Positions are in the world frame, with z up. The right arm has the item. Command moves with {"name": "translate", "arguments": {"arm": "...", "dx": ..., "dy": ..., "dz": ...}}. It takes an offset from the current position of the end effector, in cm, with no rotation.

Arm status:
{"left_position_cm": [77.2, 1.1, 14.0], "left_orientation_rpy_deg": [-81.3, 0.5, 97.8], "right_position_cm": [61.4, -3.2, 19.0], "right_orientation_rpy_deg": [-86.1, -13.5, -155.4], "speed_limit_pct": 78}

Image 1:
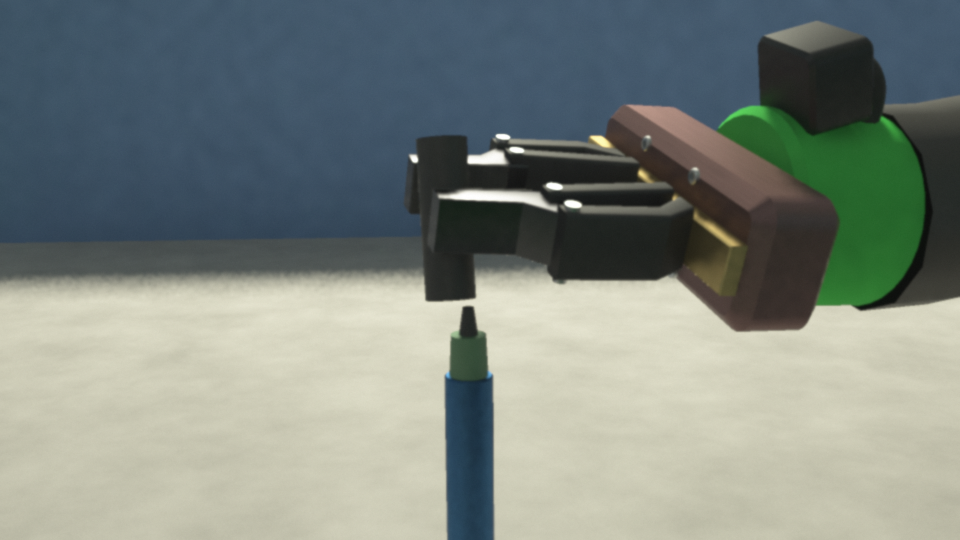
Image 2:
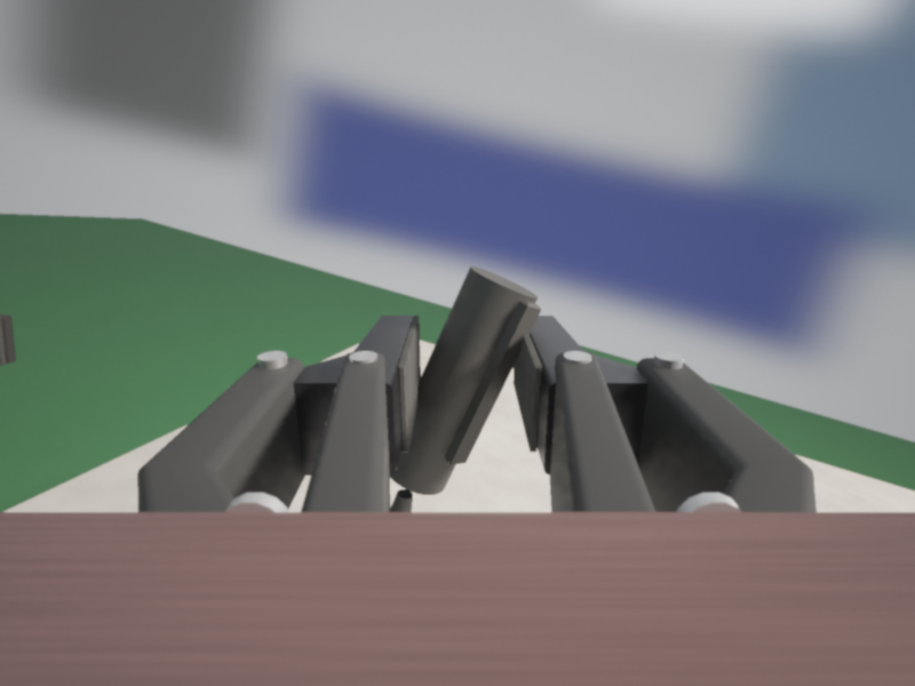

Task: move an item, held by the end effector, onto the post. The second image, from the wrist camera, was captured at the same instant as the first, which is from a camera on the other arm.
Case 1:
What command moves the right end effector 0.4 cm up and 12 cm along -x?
{"name": "translate", "arguments": {"arm": "right", "dx": -12.0, "dy": 0.0, "dz": 0.4}}
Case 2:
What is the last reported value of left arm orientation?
[-81.3, 0.5, 97.8]
